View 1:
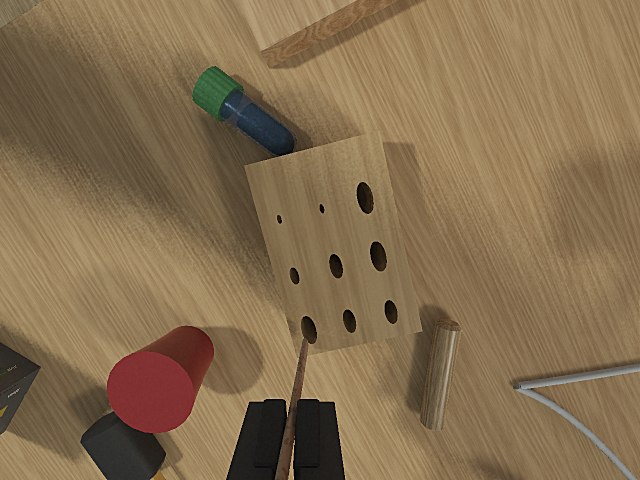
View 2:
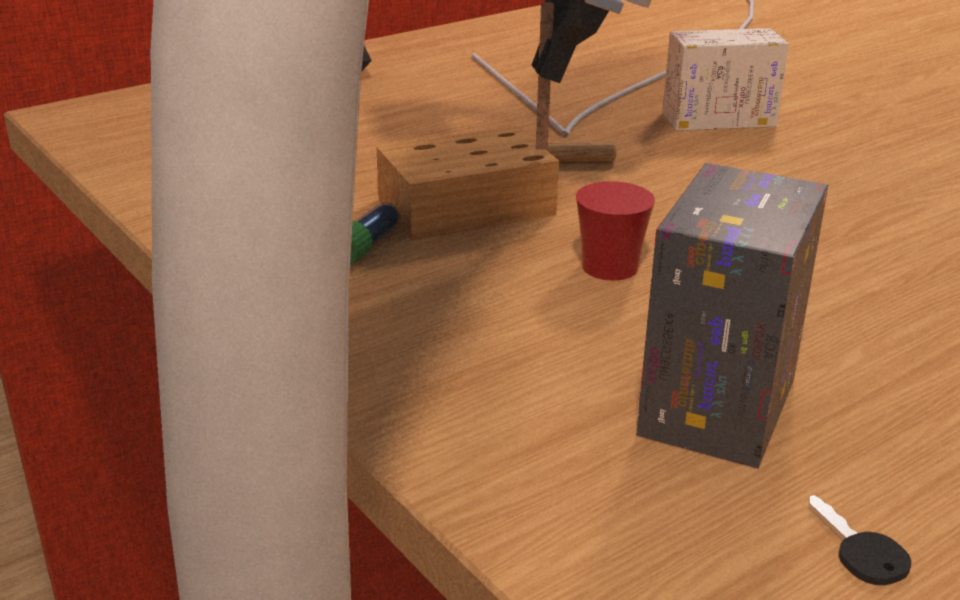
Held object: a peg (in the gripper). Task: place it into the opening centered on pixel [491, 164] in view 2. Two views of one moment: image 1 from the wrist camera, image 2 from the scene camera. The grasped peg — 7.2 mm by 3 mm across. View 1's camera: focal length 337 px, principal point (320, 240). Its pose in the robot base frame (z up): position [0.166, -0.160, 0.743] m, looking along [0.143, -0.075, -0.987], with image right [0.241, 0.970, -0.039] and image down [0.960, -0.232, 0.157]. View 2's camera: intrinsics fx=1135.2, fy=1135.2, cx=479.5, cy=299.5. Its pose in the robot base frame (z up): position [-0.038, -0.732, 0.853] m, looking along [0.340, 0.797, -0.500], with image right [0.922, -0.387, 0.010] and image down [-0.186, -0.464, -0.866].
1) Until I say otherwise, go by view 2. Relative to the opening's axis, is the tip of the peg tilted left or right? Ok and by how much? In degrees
0°
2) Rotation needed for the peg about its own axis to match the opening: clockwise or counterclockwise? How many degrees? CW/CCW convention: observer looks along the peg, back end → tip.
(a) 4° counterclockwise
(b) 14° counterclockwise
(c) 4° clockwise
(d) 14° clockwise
b
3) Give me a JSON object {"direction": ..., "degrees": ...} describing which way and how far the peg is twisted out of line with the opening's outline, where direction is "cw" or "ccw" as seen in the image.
{"direction": "cw", "degrees": 14}
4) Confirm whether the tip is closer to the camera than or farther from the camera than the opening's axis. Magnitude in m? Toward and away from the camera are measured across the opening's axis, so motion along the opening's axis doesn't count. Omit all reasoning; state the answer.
0.0107 m farther
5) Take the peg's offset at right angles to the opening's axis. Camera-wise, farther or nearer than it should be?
Farther
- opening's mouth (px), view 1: (294, 276)
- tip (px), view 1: (305, 345)
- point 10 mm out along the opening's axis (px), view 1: (291, 282)
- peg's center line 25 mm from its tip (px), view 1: (299, 376)
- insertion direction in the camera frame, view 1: [0.04, -0.16, 0.99]
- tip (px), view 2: (541, 148)
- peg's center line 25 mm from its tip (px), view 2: (543, 107)
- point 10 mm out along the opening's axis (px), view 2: (491, 148)
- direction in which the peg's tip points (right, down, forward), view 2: [-0.01, 0.87, 0.50]
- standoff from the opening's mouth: 0.0061 m
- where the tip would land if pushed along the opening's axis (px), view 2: (541, 158)
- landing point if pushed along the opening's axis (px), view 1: (306, 339)
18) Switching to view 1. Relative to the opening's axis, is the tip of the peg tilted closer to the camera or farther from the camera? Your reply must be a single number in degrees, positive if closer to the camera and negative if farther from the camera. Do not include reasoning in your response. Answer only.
0
